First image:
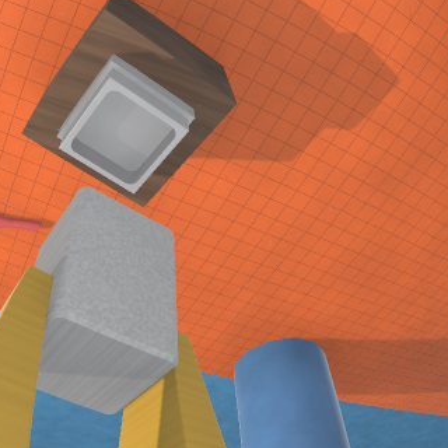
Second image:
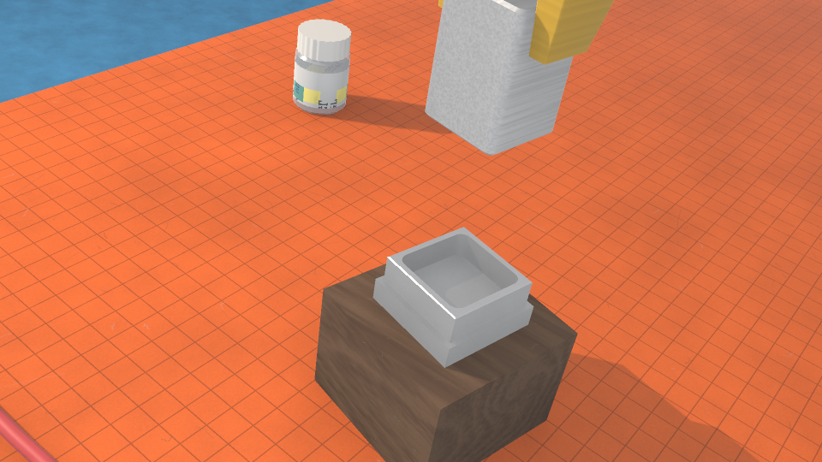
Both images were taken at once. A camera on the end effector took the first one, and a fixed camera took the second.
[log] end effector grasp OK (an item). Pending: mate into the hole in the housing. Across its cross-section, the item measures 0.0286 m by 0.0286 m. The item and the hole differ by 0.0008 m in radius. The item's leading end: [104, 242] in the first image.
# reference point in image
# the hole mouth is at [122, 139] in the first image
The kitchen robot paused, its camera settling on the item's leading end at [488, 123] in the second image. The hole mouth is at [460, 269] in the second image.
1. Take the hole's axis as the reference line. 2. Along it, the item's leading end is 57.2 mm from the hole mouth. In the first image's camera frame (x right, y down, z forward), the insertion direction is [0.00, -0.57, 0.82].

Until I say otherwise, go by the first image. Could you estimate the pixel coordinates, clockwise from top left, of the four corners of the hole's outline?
[111, 86], [179, 132], [132, 187], [67, 147]
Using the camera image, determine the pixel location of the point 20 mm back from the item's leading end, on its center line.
[97, 295]
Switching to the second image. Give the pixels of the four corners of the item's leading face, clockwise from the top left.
[425, 113], [487, 93], [551, 132], [489, 156]
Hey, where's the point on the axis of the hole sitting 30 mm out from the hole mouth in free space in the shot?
[476, 196]
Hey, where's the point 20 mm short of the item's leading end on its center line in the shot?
[502, 61]
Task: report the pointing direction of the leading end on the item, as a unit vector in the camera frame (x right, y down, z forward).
[-0.14, 0.79, 0.60]
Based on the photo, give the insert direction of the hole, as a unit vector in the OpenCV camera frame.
[-0.14, 0.79, 0.60]
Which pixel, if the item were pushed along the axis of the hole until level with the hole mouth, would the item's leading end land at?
[455, 270]
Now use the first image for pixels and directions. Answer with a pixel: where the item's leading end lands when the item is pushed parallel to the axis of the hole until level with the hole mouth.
[119, 143]
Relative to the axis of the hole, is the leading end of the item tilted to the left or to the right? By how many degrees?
0°
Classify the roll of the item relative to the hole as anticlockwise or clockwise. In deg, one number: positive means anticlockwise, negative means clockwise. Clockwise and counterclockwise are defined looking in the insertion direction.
3
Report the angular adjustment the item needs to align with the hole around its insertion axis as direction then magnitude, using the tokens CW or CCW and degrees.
CW 3
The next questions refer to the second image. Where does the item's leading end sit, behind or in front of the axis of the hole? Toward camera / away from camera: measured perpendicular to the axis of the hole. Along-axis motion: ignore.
in front
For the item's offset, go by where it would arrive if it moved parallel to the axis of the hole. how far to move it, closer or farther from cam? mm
farther, 1.4 mm
